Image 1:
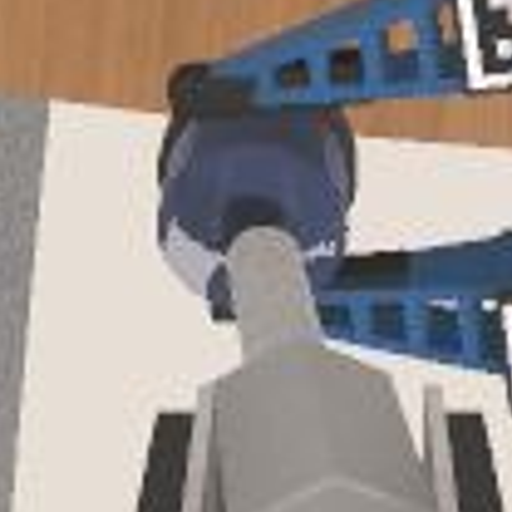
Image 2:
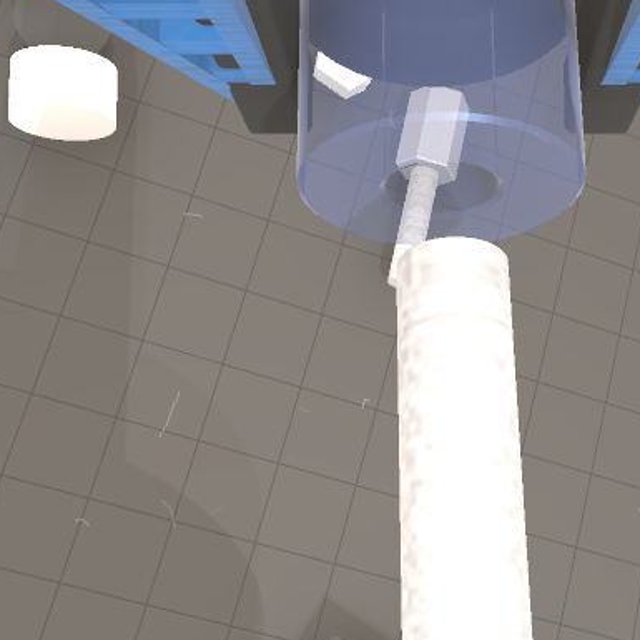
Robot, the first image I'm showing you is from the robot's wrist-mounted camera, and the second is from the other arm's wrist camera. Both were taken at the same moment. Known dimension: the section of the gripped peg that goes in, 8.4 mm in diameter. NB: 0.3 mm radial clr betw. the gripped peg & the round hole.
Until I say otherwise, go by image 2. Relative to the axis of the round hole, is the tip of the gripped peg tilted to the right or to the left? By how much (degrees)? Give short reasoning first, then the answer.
Tip at (452, 265)
20 mm back along its center line: (462, 525)
If it were straight, that would be at (458, 532)
The difference has a component of 3.6 px to the right
At about 14.53 px/mm, that's 3.6 / 14.53 = 0.2 mm
Its rear end leans asin(0.2 / 20) = 1° that way, so its tip points to the left
So: Left, 1 deg
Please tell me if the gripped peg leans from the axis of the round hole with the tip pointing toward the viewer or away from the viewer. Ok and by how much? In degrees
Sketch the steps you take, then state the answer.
If it were straight, the gripped peg would be seen about 68° from end-on
It's seen about 61° from end-on
Its rear end leans 68 - 61 = 7° toward the viewer, so its tip points away from the viewer
So: Away, 7 deg
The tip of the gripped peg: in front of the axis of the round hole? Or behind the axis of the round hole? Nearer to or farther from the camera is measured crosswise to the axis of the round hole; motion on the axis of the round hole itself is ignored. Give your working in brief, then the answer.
Image 2: tip at (452, 265), round hole at (441, 192)
Image 1: tip at (263, 258), round hole at (252, 231)
Let g be the gap along the axis, d the offset away from image 2's camera, and s the offset to the right in image 2
s ≈ 0.7 mm
In image 2 it looks 5.5 mm out along the axis: 0.9 g + 0.44 d = 5.5
In image 1 it looks 1.5 mm across the axis (right is positive): -0.96 d + 0.26 s = 1.5
Solving: g = 6.8 mm, d = -1.4 mm
So: In front
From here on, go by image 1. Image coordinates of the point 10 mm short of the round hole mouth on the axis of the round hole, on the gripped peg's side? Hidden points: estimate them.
(248, 267)
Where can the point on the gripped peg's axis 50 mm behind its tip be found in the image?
(316, 493)
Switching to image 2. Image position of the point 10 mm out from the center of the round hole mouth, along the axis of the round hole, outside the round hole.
(444, 312)
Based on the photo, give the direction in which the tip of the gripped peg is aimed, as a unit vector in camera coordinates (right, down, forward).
[-0.03, -0.92, 0.38]
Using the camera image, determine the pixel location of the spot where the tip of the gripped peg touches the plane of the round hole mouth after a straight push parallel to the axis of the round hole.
(450, 183)
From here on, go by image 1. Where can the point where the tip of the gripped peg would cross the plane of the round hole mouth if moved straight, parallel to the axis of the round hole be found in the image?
(265, 234)
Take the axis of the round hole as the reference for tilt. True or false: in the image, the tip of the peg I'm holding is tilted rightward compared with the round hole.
False
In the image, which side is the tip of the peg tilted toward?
Left
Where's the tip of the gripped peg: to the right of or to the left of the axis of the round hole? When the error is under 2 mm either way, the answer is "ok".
ok
